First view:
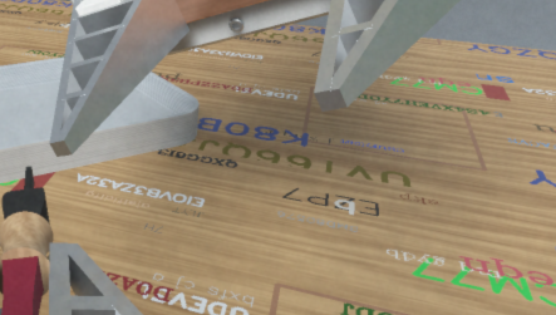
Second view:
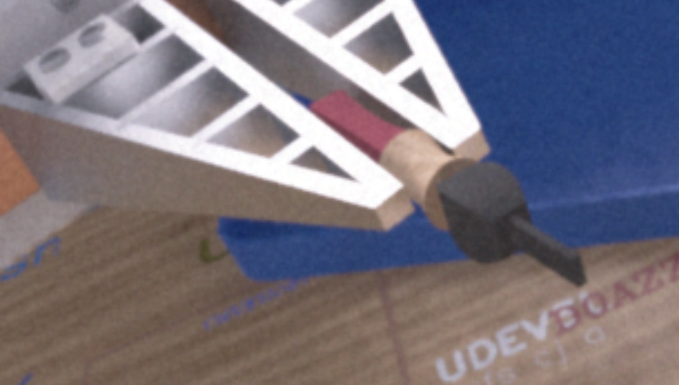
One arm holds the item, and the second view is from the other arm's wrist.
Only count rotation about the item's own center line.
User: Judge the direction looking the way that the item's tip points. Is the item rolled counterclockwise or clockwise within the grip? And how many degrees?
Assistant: Counterclockwise, 8°
